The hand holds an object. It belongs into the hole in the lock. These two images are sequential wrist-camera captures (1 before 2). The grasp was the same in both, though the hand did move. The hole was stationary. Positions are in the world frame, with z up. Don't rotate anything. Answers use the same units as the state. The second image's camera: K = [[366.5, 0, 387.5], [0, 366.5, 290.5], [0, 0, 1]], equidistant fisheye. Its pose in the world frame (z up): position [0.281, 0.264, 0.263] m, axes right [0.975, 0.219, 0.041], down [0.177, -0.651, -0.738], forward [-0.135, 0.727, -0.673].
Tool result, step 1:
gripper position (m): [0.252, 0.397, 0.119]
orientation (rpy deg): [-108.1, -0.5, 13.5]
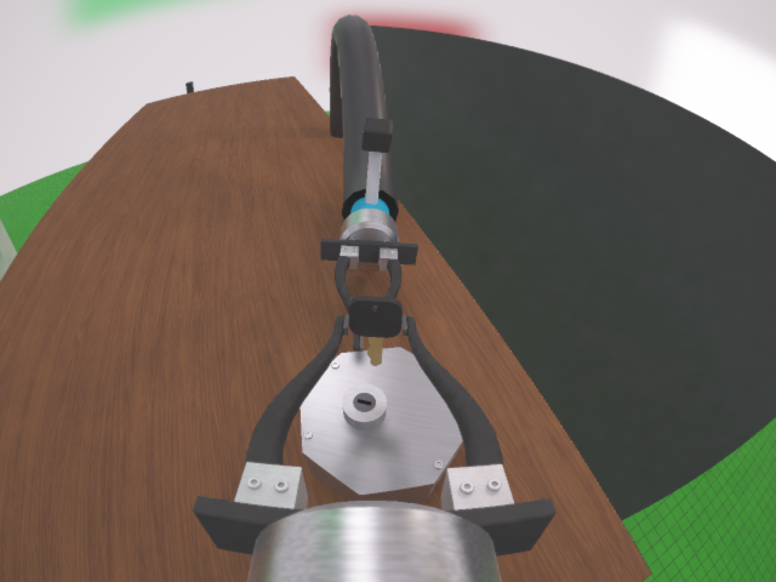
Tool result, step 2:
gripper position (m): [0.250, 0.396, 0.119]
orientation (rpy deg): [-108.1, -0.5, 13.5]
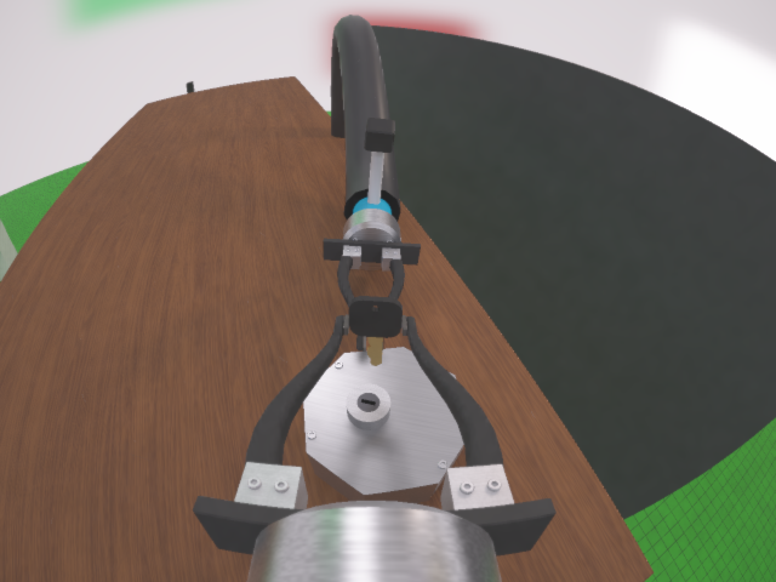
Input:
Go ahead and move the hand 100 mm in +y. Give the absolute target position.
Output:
[0.250, 0.496, 0.119]
